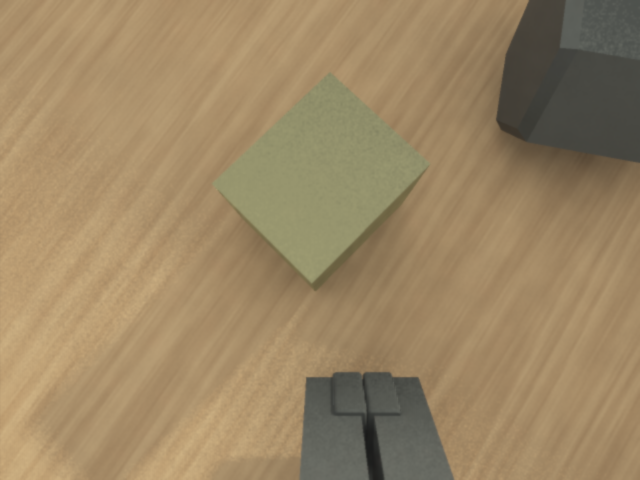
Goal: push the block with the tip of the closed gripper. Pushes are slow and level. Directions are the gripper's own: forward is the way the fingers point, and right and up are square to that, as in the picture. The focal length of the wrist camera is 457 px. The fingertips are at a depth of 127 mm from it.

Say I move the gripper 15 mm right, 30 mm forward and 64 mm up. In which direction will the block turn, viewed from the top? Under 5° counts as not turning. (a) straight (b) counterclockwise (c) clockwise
b

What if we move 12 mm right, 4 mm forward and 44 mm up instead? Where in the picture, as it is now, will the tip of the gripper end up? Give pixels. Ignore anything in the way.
[409, 246]

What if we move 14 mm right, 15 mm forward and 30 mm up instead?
[407, 283]
